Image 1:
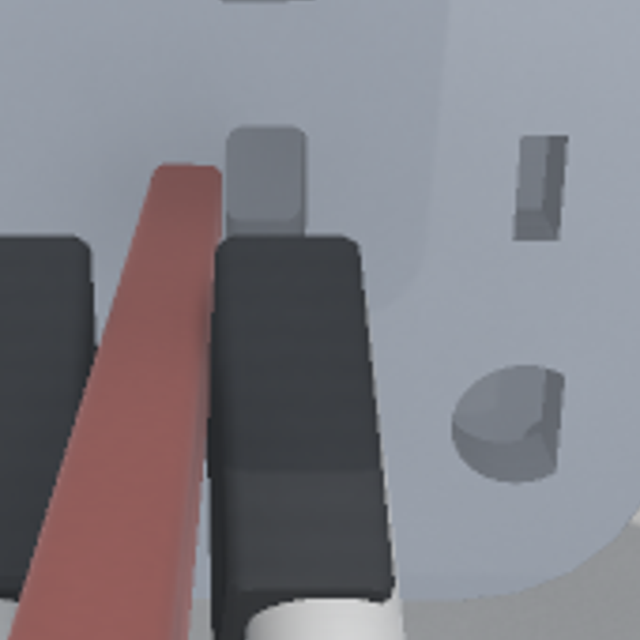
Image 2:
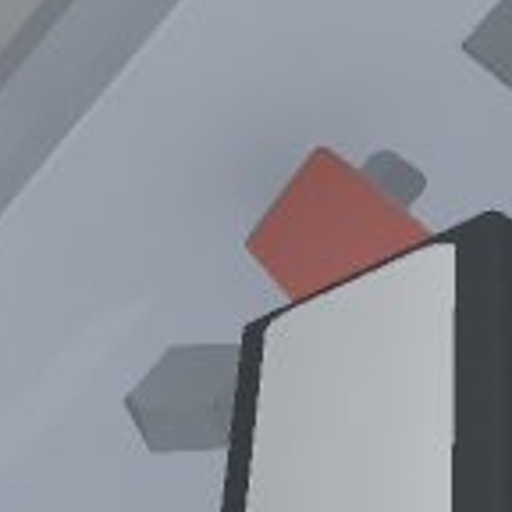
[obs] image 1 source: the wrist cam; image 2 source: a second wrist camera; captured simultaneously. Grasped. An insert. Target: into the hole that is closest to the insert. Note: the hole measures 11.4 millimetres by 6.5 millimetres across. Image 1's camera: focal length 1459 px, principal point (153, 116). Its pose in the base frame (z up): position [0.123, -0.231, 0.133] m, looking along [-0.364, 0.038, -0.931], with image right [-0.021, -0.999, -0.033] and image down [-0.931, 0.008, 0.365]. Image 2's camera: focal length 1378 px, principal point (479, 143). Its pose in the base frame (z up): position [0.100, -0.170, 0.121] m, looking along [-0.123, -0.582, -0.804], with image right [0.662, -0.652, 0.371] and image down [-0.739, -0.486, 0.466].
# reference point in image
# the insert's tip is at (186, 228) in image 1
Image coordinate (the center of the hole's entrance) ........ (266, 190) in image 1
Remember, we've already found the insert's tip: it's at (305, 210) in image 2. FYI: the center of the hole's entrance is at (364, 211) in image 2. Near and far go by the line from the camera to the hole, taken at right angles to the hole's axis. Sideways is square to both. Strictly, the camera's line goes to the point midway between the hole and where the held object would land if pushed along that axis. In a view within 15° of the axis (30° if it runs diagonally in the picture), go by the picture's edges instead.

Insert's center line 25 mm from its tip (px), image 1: (166, 333)
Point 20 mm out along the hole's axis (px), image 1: (277, 310)
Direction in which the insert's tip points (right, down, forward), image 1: [0.07, -0.19, 0.98]
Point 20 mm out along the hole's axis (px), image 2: (445, 348)
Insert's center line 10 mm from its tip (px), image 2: (351, 257)
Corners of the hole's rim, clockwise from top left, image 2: (381, 143), (433, 180), (348, 276), (294, 243)
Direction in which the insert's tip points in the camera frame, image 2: [-0.46, -0.31, 0.83]
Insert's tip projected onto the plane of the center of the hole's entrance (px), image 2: (295, 192)
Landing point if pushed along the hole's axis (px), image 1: (186, 211)
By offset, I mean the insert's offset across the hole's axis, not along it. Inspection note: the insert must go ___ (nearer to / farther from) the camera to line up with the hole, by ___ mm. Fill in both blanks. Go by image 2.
Farther from, 5.3 mm
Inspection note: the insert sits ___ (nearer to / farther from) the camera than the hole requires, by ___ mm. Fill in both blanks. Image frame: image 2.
Nearer to, 5.3 mm
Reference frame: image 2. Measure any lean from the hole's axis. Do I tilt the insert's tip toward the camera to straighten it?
Yes.
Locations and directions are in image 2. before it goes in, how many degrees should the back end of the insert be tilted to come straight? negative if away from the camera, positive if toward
-6°
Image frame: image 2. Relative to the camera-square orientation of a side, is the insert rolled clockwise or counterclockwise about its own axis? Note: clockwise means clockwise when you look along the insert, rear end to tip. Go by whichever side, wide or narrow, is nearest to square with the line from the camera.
Counterclockwise
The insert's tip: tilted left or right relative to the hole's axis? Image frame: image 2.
Left
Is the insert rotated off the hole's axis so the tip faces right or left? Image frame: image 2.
Left
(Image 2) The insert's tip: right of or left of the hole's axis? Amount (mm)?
Left, 4.3 mm
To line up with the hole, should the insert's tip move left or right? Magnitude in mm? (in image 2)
Right, 4.3 mm
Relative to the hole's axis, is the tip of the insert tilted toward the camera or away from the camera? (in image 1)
Away
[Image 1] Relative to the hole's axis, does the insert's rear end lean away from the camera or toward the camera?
Toward
